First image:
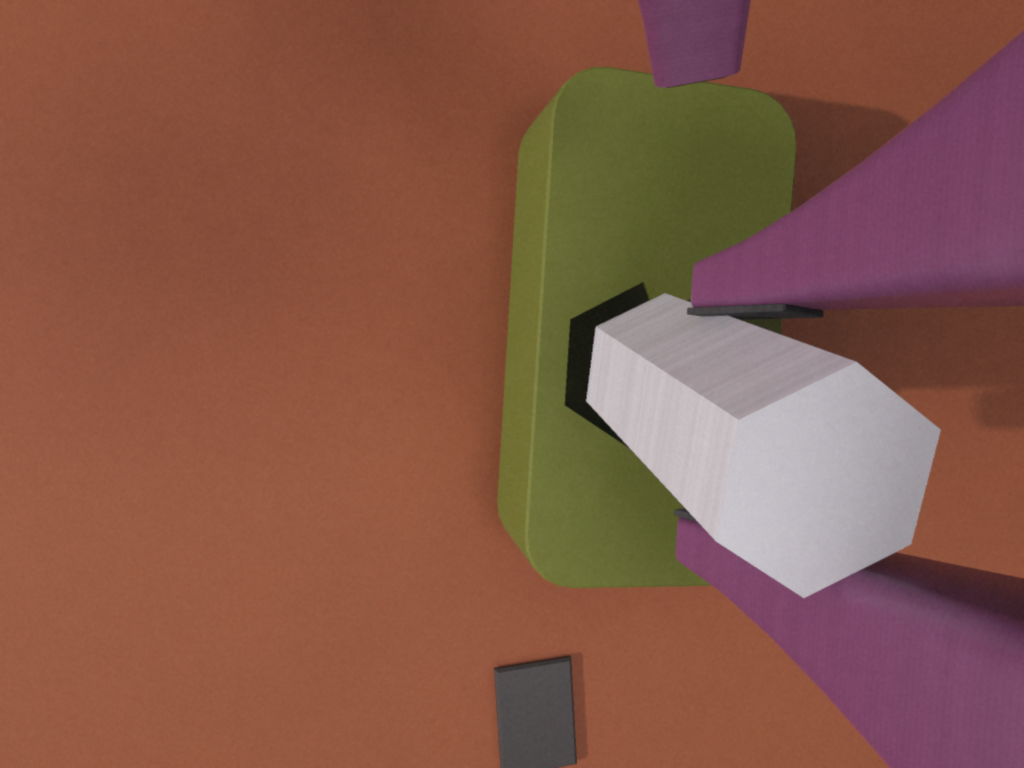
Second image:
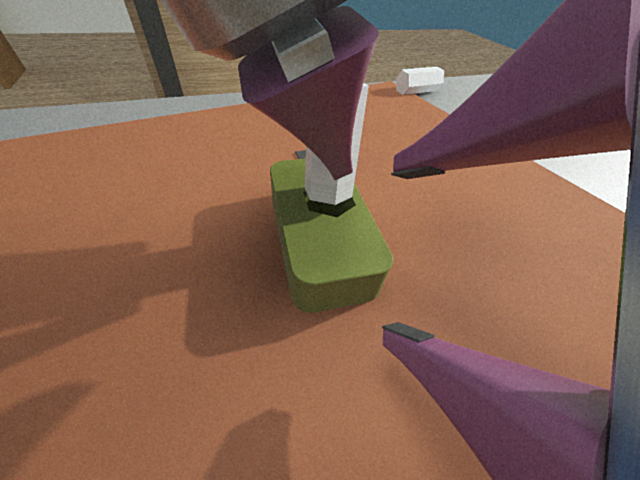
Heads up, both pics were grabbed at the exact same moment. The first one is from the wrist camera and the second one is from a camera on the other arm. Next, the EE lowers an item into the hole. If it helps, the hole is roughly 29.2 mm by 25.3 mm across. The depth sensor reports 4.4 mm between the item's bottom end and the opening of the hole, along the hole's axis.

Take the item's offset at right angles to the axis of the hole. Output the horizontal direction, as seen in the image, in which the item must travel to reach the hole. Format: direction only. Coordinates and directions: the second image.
right
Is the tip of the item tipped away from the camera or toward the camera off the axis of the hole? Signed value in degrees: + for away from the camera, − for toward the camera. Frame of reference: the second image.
-11.1
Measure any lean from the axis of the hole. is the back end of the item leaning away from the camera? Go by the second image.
yes
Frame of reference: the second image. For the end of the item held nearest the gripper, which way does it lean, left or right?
left
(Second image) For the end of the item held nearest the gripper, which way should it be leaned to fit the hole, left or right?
right
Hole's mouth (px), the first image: [637, 366]
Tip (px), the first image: [653, 368]
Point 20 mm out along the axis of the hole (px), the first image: [690, 372]
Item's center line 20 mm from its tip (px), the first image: [703, 401]
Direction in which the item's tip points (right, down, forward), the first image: [-0.16, -0.26, 0.95]
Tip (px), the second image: [328, 192]
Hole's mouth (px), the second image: [329, 198]
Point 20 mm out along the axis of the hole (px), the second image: [333, 166]
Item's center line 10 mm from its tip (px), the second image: [329, 174]
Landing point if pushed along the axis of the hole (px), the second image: [327, 198]
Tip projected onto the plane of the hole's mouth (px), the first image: [643, 367]
